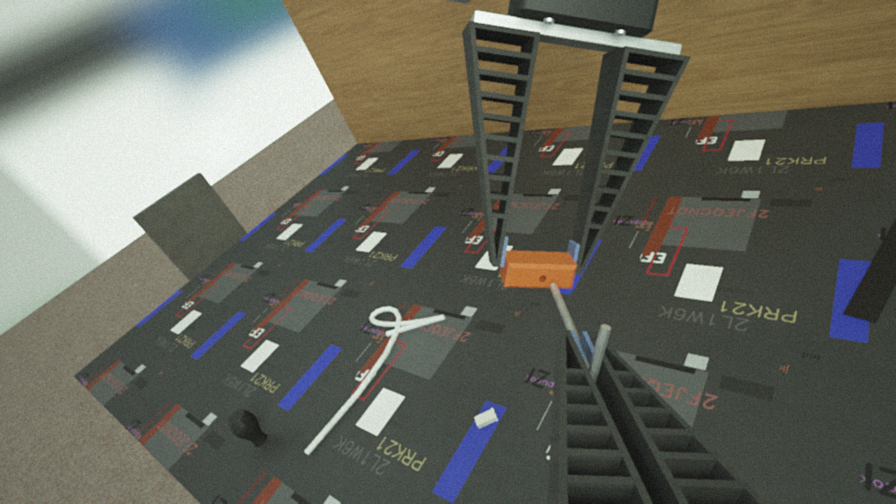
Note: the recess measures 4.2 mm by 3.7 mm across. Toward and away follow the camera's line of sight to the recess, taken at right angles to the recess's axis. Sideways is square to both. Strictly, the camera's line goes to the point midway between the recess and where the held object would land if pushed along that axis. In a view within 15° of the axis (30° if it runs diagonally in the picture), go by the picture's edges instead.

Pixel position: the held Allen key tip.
[553, 285]
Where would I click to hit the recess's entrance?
[542, 278]
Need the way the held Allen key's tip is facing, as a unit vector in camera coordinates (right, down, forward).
[-0.02, -0.46, 0.89]
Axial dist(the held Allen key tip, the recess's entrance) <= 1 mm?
no
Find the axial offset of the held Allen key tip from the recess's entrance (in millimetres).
6.9
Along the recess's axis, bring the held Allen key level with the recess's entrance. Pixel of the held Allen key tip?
[549, 278]
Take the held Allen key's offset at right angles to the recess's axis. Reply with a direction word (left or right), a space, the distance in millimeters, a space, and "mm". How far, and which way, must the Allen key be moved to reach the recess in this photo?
left 2.8 mm
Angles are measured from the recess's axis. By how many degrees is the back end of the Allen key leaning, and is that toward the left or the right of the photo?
3°, toward the left.
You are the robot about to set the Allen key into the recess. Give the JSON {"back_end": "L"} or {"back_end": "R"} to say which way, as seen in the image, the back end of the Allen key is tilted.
{"back_end": "L"}
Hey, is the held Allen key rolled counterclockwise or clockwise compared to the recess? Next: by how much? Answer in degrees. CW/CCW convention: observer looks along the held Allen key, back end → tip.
Can't tell exactly from this view: somewhere between 10 degrees clockwise and 29 degrees counterclockwise. I'd look again from closer, or from another side.
